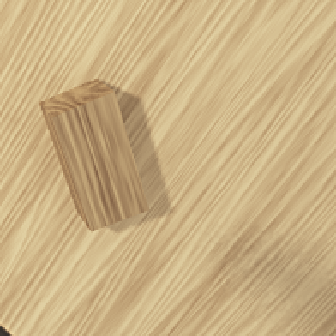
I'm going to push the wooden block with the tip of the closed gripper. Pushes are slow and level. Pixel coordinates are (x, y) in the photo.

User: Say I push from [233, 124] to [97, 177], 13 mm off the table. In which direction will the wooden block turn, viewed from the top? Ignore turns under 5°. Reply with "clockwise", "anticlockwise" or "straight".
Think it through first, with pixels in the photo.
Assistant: In the photo, it goes mostly left.
The center of mass is at [94, 156].
The push's line passes below the center of mass.
Pushing left, below the center of mass, turns it clockwise.
Answer: clockwise
